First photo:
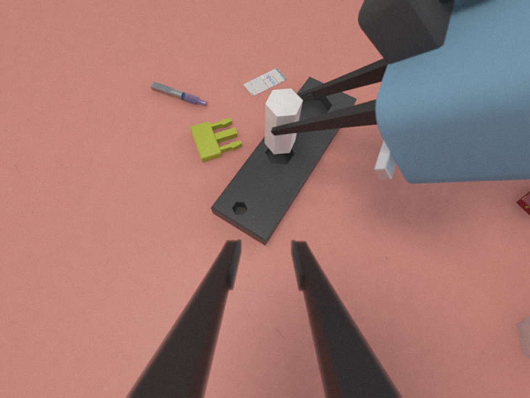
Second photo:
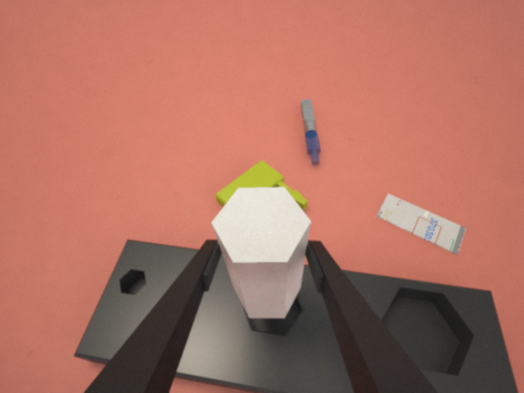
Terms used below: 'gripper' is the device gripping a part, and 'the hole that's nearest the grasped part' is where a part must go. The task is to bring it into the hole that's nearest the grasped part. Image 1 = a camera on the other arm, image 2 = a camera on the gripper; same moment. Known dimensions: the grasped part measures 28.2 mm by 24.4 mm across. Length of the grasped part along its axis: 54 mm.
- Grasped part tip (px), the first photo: (279, 141)
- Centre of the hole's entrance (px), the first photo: (279, 152)
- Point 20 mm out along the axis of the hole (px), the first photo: (281, 140)
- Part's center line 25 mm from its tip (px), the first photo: (281, 125)
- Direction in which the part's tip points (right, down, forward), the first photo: [-0.01, 0.37, 0.93]
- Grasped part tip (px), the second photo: (267, 288)
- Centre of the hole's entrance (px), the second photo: (272, 303)
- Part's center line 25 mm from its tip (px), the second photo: (264, 263)
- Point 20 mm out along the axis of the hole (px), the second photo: (272, 289)
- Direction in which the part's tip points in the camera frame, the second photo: [0.05, 0.59, 0.81]
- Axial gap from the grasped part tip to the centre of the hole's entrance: 20.2 mm
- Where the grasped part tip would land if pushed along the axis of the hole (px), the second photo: (267, 302)
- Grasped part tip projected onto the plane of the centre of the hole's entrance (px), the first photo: (278, 153)
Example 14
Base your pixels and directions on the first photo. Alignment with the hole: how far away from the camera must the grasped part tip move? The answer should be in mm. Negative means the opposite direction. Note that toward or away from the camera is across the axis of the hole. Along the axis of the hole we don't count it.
+2.1
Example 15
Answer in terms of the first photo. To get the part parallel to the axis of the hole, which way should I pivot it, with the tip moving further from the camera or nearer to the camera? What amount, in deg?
Nearer, 1°
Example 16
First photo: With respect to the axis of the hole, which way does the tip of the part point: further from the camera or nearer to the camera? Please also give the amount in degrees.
Further, 1°
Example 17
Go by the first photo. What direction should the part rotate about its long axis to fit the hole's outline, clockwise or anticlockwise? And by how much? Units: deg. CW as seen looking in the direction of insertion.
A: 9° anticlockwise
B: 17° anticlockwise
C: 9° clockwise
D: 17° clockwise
C
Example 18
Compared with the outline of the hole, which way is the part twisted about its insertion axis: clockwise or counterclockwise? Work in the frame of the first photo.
It's twisted counterclockwise.
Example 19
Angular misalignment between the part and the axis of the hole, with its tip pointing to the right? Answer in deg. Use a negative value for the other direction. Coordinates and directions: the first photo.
+1
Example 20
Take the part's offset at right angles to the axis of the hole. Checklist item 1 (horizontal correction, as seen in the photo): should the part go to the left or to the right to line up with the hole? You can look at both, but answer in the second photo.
Right
